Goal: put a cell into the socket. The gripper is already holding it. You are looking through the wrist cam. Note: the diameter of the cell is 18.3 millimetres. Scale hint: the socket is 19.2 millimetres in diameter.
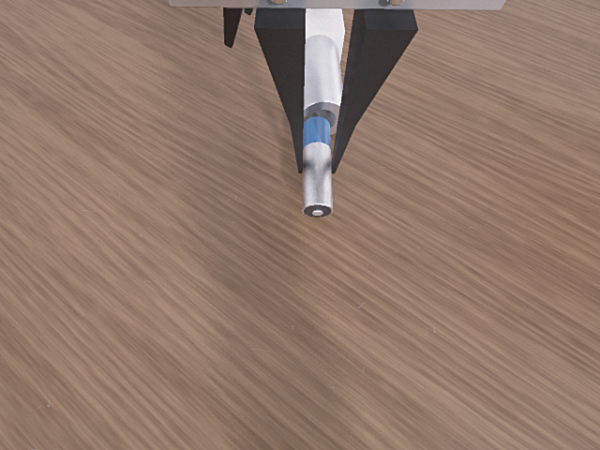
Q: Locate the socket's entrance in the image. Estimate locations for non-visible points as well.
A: (322, 120)

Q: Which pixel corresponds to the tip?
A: (316, 126)

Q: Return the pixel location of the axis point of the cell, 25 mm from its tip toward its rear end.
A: (316, 156)

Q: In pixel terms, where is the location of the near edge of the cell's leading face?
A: (315, 116)

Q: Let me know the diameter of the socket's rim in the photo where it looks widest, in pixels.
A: 28

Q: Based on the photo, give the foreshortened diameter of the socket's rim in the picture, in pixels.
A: 20

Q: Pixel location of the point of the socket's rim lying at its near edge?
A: (321, 109)

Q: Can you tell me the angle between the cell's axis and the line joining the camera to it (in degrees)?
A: 47

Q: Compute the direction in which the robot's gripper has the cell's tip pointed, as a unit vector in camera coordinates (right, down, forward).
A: [0.01, -0.92, 0.39]

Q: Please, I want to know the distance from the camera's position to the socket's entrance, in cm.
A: 20.1 cm

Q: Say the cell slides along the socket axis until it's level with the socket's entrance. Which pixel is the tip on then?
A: (316, 120)

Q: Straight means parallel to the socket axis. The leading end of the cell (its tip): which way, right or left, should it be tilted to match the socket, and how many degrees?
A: Left, 2°

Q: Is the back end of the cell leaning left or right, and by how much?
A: Left, 2°

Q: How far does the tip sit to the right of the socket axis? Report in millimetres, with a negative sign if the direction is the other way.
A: -4.4

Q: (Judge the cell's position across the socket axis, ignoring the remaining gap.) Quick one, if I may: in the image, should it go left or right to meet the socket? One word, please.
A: right

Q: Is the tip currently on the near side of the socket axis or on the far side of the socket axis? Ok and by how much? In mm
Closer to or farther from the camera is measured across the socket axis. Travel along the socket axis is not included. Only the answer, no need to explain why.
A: 0.8 mm to the near side

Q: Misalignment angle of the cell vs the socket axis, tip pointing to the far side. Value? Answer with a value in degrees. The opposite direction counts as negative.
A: 0

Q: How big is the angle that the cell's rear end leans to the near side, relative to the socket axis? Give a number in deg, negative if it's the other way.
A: 0
